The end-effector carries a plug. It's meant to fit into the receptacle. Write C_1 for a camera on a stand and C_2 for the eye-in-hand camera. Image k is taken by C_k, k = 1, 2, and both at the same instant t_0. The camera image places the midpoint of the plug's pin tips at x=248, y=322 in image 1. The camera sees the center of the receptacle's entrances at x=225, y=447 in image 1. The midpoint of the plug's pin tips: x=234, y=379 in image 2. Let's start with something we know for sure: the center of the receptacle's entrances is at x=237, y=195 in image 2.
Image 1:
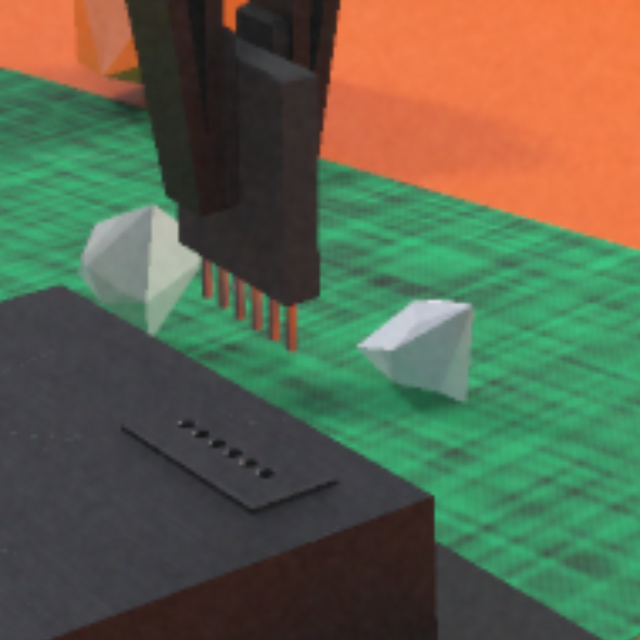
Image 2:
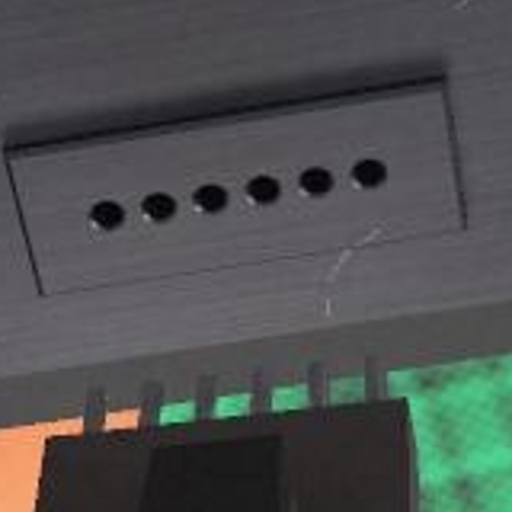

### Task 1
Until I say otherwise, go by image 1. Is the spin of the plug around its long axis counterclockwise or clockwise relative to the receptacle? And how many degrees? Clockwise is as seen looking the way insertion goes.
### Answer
0 deg
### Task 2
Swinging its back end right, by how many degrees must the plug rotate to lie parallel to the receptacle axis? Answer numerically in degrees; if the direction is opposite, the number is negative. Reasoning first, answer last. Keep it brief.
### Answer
Tip at x=248, y=322
30 mm back along its center line: x=241, y=61
If it were straight, that would be at x=228, y=58
The difference has a component of 12.0 px right
At about 9.4 px/mm, that's 12.0 / 9.4 = 1.3 mm
Its back end leans asin(1.3 / 30) = 2° that way, so its tip points left
Answer: -2
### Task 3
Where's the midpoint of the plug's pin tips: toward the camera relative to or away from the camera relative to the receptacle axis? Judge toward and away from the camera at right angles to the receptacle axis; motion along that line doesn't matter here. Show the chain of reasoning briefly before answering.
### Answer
Image 1: tip at x=248, y=322, receptacle at x=225, y=447
Image 2: tip at x=234, y=379, receptacle at x=237, y=195
Let g be the gap along the axis, d the offset away from image 1's camera, and s the offset to the right in image 1
s ≈ 3.8 mm
In image 1 it looks 14.1 mm out along the axis: 0.9 g + 0.43 d = 14.1
In image 2 it looks -0.6 mm across the axis (right is positive): 0.92 d - 0.4 s = -0.6
Solving: g = 15.2 mm, d = 1.0 mm
Answer: Away
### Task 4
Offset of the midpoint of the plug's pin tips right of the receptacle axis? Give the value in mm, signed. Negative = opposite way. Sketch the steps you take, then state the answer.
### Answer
Tip at x=248, y=322, receptacle at x=225, y=447
Gap along the axis ≈ 15.1 mm
Pushed straight in, it lands at x=257, y=442
Its miss has a component of 32.1 px right
Scale that way ≈ 8.45 px/mm
Offset = 32.1 / 8.45 = 3.8 mm
Answer: +3.8
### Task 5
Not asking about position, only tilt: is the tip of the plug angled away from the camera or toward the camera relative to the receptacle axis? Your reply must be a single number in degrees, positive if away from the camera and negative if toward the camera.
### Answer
+3
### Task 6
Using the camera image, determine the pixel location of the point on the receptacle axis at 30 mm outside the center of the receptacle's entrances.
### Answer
x=205, y=201
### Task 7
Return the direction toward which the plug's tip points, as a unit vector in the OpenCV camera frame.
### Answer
[0.00, 0.83, 0.56]
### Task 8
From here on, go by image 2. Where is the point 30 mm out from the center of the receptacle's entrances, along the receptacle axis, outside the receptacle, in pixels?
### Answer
x=249, y=480
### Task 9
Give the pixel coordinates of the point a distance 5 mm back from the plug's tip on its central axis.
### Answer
x=231, y=429
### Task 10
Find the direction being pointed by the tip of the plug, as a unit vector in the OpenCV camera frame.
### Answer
[0.09, -0.59, 0.80]
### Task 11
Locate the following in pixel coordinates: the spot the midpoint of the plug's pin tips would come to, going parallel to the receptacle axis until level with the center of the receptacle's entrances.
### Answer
x=229, y=244
